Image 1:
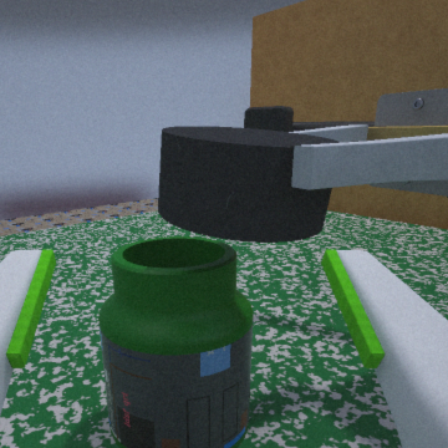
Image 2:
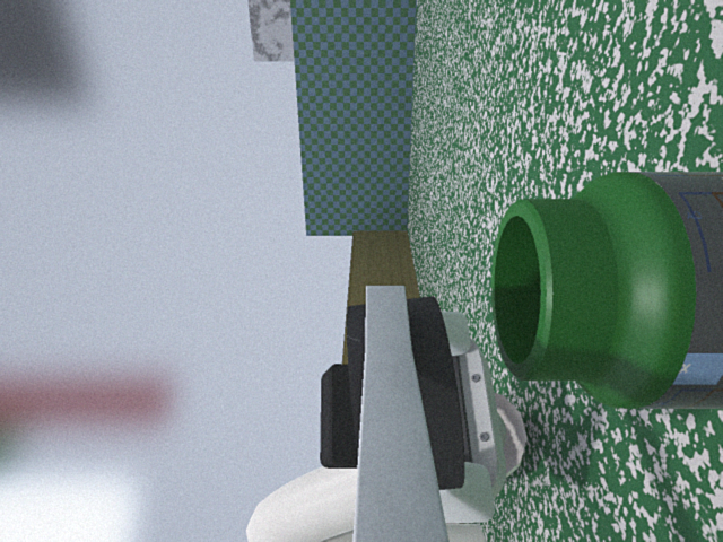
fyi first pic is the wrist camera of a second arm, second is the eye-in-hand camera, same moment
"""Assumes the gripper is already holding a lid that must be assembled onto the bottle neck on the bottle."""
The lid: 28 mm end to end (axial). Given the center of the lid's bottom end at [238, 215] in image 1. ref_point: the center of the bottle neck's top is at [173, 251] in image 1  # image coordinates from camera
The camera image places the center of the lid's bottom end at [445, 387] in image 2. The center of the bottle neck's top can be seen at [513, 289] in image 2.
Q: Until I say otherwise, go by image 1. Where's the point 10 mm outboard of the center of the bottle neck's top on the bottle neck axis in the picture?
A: [172, 228]
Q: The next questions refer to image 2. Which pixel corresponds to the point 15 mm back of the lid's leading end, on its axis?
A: [398, 392]
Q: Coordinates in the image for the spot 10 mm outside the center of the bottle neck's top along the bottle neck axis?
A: [480, 289]
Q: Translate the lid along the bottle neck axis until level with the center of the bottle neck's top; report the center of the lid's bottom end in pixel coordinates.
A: [505, 387]
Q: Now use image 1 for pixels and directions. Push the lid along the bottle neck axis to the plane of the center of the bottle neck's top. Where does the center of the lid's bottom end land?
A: [237, 265]
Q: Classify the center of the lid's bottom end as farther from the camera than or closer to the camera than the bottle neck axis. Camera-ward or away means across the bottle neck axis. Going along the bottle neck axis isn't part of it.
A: closer
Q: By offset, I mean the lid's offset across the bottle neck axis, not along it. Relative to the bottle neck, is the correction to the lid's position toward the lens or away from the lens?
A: Away from the lens
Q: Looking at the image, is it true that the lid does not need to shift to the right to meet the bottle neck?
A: Yes
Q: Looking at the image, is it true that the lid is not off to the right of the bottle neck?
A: No
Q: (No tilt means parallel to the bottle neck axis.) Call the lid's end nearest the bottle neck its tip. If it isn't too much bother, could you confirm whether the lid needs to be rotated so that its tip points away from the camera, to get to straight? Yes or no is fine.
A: No
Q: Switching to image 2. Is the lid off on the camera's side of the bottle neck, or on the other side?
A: the other side
